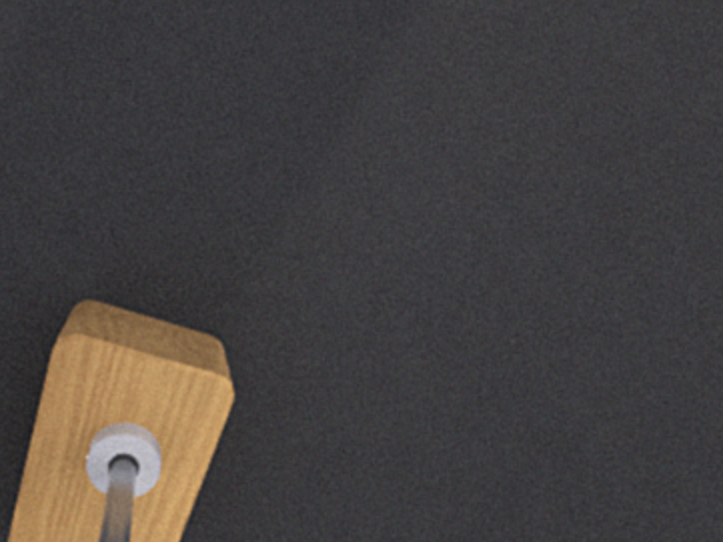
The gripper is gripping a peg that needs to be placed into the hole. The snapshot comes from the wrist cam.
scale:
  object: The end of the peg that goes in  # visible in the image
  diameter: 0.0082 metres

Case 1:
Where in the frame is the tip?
(123, 471)
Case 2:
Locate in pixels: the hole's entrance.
(123, 467)
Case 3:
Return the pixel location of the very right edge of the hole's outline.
(138, 469)
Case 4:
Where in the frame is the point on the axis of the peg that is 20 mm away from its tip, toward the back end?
(119, 505)
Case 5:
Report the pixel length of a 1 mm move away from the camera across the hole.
2.8
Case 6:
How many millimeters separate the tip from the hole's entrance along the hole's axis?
0.3 mm
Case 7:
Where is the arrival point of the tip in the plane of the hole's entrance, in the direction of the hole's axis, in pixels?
(123, 471)
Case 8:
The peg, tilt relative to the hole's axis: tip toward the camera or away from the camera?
Away
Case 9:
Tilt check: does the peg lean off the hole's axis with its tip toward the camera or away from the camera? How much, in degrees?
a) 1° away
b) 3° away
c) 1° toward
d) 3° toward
b
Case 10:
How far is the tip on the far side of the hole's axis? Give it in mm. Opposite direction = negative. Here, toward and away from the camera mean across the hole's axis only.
+1.4
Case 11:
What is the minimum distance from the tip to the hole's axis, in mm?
1.5 mm
